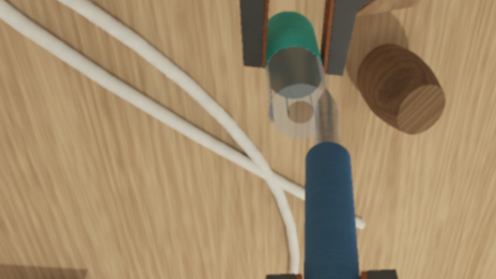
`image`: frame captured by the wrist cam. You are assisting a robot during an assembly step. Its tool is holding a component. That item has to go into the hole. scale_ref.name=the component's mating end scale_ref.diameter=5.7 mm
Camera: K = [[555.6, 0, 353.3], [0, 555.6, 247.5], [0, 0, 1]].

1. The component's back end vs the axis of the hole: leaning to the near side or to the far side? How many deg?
1 degree to the near side
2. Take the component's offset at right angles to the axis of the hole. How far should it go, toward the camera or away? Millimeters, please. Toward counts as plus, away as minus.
-7.2 mm
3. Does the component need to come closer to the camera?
No.
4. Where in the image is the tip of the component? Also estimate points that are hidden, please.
(325, 89)
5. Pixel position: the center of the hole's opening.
(300, 112)
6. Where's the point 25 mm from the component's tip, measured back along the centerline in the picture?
(327, 148)
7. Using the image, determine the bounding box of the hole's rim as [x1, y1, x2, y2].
[287, 100, 313, 123]
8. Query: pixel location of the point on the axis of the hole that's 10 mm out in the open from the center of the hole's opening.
(304, 134)
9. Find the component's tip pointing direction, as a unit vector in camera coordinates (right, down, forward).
[-0.05, -0.73, 0.68]
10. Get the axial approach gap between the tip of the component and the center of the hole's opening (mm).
2.9
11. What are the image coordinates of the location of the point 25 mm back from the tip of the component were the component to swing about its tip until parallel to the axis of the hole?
(338, 148)
